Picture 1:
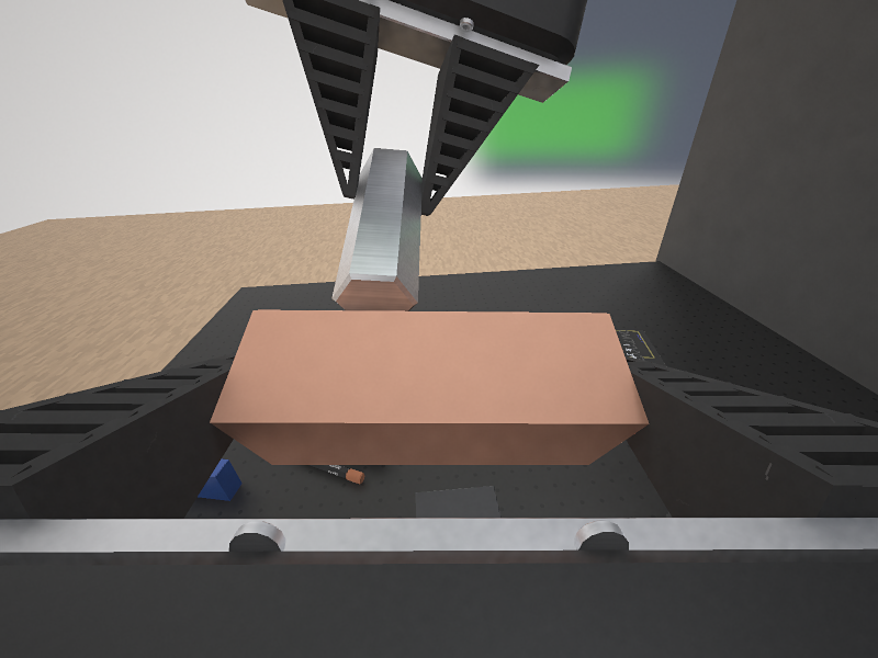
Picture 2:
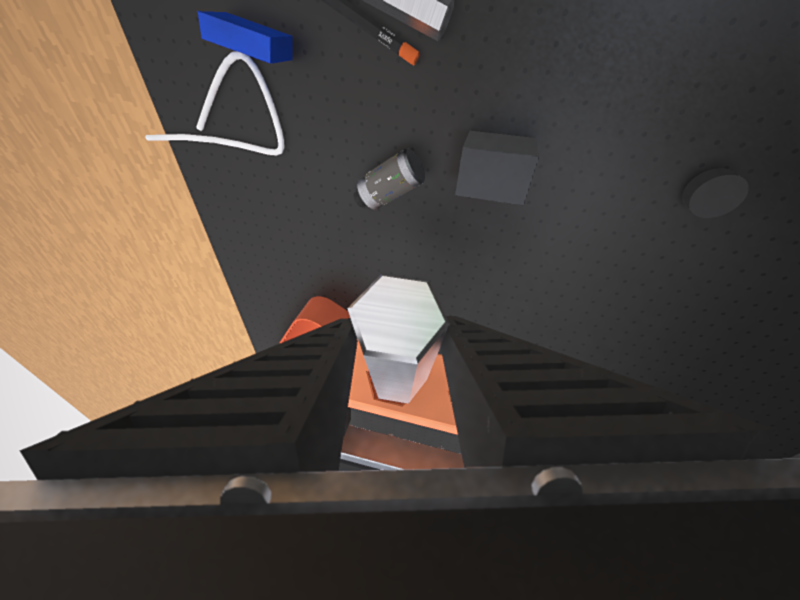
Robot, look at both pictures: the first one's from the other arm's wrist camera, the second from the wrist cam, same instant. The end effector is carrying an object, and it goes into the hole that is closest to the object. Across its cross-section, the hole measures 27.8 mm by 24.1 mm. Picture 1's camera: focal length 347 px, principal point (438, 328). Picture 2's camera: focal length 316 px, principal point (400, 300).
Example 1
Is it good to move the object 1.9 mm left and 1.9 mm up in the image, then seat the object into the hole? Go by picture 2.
Not yet. Turn the object 4 degrees clockwise, as seen from its back end. Then make that move, and slide it straight in.
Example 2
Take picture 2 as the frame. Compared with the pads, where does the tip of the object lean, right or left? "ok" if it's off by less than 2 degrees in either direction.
ok
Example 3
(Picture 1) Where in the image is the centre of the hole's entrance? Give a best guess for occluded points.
(362, 343)
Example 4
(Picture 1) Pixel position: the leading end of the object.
(374, 303)
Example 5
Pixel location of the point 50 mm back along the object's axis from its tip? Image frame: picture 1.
(387, 206)
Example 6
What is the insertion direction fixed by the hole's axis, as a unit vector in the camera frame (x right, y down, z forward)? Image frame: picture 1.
[0.00, 0.82, -0.57]
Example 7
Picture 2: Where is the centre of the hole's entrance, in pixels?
(394, 377)
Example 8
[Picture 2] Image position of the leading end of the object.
(397, 375)
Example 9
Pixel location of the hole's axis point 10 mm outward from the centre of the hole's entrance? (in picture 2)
(393, 373)
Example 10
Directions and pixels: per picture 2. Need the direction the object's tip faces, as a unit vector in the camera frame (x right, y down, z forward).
[-0.01, 0.43, 0.90]
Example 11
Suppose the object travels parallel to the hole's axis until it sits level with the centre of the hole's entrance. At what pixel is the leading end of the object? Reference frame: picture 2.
(397, 381)
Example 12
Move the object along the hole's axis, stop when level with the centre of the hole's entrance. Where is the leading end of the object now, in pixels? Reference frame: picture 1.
(370, 340)
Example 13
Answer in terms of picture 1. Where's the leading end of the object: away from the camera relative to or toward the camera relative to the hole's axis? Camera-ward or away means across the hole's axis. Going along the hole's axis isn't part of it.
Toward
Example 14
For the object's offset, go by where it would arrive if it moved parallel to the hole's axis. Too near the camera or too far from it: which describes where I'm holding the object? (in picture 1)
Too near the camera.
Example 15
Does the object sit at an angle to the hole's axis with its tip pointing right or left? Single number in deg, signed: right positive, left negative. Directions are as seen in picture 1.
0
